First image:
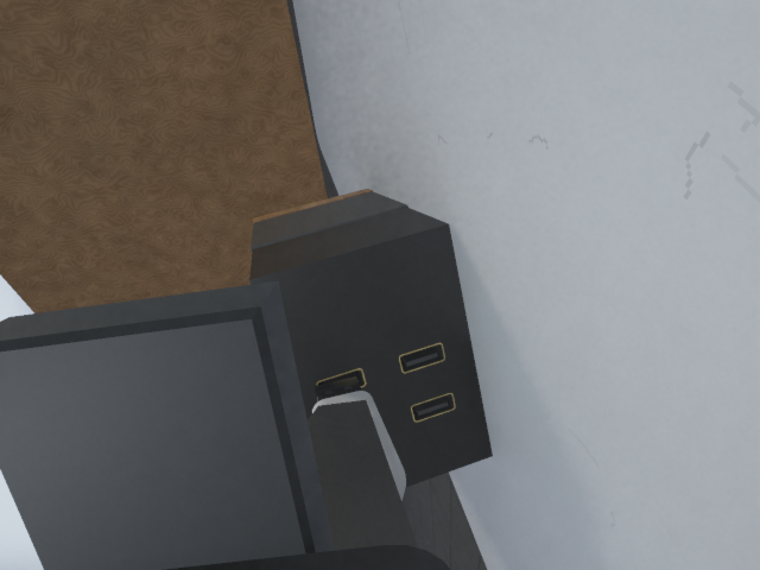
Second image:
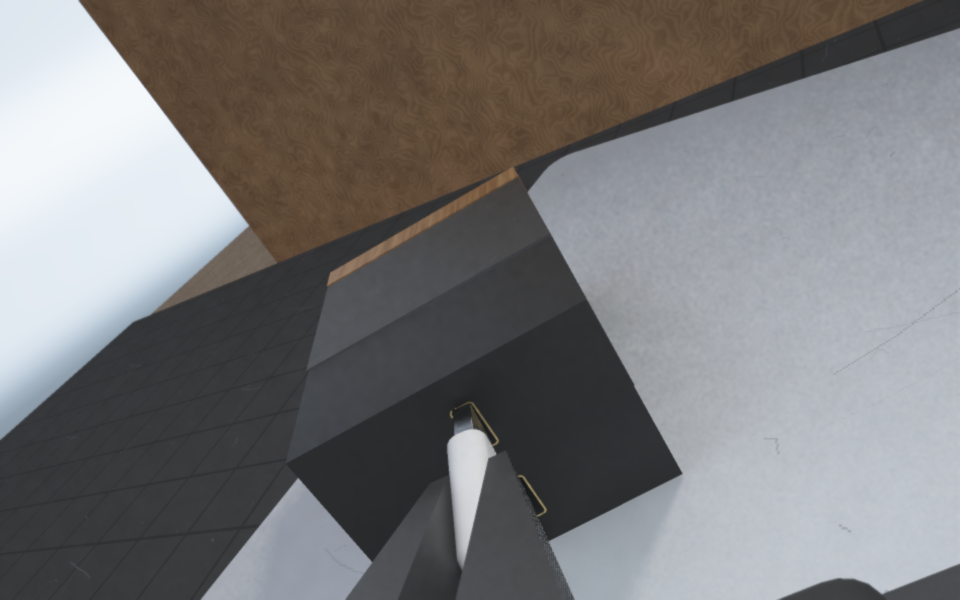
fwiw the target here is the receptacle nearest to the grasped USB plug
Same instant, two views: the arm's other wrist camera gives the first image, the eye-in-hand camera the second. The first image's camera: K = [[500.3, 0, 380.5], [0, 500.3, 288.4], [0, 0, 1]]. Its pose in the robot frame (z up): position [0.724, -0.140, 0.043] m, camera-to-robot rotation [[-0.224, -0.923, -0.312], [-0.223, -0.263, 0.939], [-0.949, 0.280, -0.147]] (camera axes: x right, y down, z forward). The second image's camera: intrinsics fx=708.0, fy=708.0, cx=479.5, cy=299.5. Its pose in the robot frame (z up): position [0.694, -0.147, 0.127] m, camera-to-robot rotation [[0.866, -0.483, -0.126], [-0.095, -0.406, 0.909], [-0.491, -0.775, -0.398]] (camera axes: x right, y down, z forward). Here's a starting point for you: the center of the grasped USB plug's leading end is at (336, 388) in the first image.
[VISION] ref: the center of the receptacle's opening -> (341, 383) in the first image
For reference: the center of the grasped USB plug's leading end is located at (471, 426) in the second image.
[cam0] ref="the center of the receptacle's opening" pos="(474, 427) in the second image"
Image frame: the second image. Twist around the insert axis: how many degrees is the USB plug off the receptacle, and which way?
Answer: 5°, clockwise
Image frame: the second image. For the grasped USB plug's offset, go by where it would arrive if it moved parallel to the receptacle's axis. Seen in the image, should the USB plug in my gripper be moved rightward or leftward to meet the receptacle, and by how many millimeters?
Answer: Rightward, 0.6 mm
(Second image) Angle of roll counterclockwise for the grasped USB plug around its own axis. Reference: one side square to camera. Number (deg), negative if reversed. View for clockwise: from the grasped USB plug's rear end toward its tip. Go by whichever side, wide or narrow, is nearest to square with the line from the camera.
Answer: +18
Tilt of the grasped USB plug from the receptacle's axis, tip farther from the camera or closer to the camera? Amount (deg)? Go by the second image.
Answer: 0°
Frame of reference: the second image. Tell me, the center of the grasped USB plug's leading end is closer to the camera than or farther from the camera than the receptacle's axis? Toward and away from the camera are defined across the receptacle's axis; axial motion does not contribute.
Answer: Closer
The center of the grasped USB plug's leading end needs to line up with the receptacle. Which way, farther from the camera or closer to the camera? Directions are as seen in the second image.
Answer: Farther
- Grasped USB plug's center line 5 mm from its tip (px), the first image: (339, 396)
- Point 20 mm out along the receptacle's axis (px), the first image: (353, 419)
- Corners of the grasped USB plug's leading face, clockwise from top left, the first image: (314, 385), (356, 376), (358, 390), (316, 400)
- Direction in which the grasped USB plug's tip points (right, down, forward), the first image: [-0.22, -0.26, 0.94]
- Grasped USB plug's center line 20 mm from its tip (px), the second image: (479, 483)
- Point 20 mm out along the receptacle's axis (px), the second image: (483, 483)
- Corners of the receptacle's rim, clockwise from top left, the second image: (450, 413), (470, 402), (497, 441), (478, 452)
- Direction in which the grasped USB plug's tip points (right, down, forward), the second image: [-0.09, -0.41, 0.91]
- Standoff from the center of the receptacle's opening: 1.5 mm
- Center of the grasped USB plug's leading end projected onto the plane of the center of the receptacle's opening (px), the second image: (471, 422)
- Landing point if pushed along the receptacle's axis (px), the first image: (335, 385)
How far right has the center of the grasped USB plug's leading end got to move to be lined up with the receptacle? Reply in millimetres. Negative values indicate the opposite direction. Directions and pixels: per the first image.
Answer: +1.6
